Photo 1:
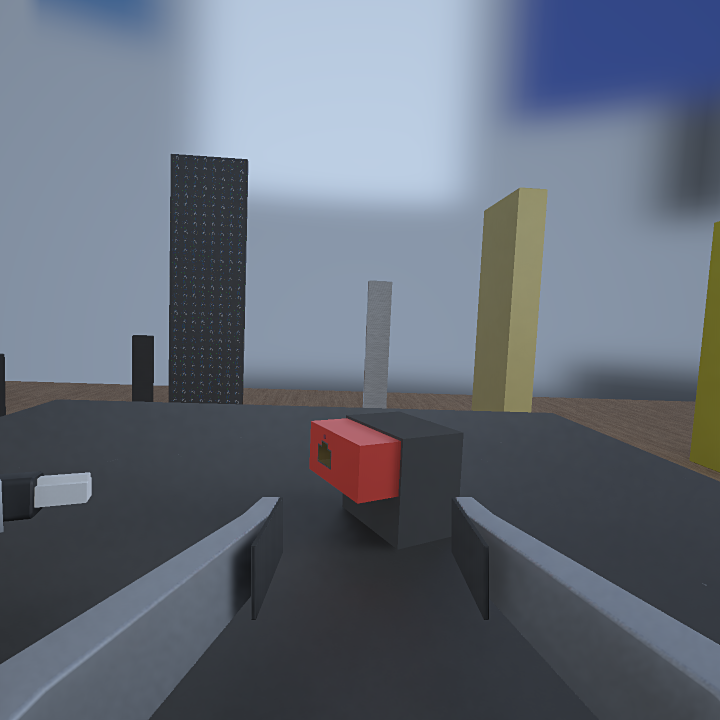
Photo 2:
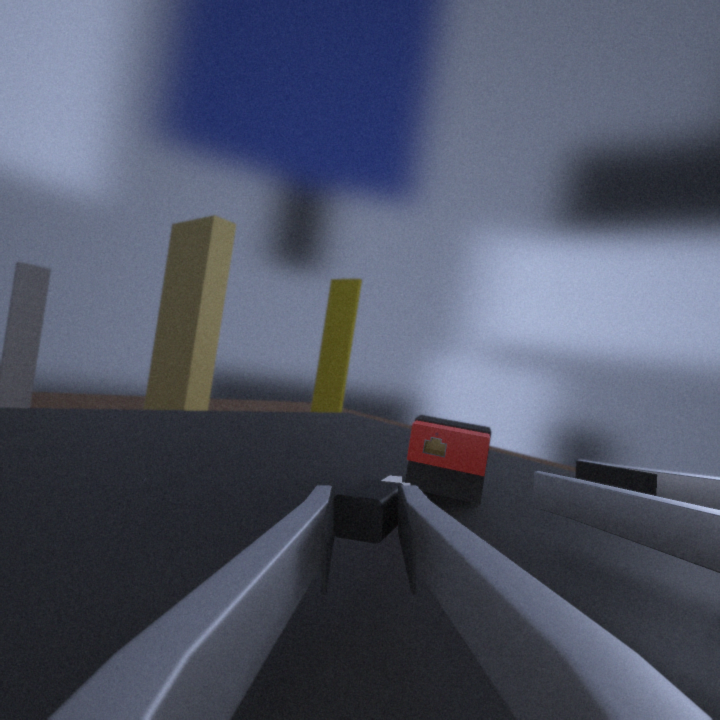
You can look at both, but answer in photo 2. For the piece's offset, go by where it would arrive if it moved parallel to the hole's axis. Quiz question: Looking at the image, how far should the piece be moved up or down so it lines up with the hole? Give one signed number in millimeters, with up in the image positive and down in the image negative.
+3.3 mm

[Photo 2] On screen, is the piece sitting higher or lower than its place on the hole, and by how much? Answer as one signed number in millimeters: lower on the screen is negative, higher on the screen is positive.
-3.3 mm

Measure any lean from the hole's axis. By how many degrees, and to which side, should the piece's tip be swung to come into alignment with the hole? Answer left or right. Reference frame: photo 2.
7 degrees, left

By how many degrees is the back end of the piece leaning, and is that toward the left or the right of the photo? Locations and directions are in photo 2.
7°, toward the left.

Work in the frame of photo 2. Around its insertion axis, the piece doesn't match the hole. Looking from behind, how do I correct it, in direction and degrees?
Clockwise by 9°

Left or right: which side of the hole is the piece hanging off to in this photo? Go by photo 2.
left

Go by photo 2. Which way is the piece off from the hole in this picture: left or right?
left
